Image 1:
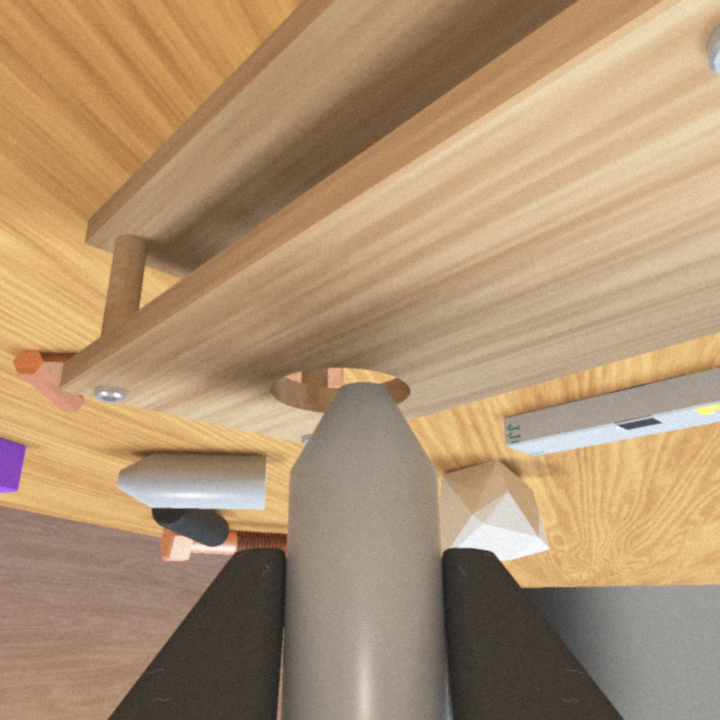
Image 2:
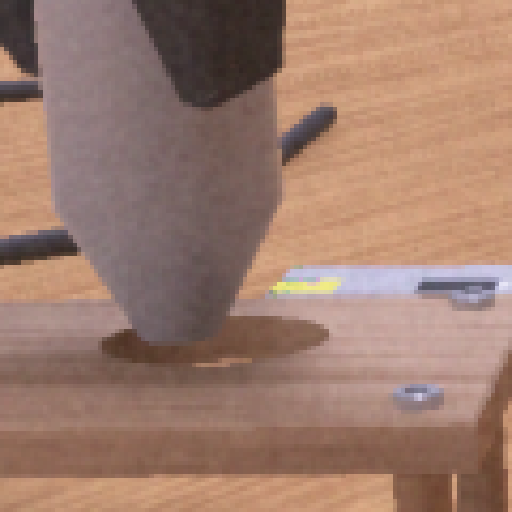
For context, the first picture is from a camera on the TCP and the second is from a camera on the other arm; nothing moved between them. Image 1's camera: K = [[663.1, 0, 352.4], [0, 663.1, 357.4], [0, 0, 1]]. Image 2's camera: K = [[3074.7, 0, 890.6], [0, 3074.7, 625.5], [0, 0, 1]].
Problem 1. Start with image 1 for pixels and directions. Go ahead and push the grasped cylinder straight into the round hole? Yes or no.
No. Move the grasped cylinder 3.3 mm left and 1.7 mm away from the camera. Then guide it straight in.

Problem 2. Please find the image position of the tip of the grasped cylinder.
x=362, y=390

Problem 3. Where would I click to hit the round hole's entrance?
x=340, y=393

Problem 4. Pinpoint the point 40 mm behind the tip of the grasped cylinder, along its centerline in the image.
x=364, y=694

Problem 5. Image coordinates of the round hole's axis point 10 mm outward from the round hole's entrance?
x=340, y=459

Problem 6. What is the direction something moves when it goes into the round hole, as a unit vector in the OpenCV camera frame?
[0.00, -0.93, 0.37]

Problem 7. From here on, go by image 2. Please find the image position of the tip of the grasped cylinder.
x=180, y=335

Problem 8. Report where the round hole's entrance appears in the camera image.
x=215, y=339

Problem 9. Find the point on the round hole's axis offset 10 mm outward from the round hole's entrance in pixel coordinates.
x=206, y=231

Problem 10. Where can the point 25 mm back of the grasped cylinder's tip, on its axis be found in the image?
x=157, y=62

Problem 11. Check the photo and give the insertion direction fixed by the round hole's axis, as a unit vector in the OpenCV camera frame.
[0.01, 0.95, 0.31]

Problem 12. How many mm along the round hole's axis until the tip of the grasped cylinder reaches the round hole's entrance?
0.2 mm

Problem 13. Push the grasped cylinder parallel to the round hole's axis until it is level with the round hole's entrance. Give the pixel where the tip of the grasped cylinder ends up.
x=180, y=336

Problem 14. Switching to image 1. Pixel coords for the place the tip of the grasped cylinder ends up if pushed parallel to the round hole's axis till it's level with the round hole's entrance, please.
x=362, y=389

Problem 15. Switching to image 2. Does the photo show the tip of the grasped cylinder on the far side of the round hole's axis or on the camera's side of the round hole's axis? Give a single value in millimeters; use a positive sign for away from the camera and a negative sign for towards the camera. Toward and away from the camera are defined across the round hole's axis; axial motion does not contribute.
2.0

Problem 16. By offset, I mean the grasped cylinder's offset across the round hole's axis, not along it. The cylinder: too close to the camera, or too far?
Too far
